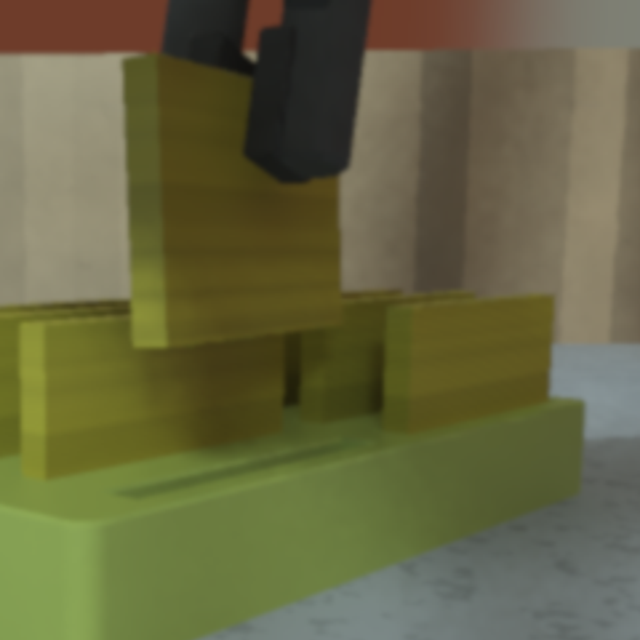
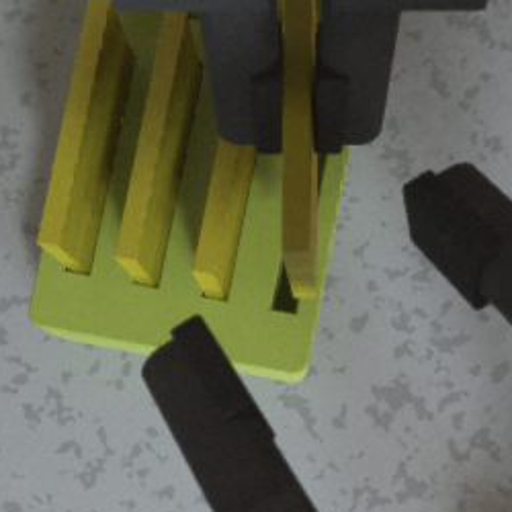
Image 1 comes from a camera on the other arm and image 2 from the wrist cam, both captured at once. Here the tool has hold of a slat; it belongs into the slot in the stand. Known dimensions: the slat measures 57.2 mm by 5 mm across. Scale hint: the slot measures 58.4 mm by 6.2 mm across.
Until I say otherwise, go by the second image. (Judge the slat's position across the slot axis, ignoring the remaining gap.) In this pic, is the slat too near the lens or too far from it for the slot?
Too near

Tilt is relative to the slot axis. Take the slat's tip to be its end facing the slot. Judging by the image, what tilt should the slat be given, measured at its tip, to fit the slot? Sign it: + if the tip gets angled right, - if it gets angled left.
-3°

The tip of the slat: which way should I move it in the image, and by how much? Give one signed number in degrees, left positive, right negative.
3°

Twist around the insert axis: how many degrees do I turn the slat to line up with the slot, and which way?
11°, clockwise

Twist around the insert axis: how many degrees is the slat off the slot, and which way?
11°, counterclockwise
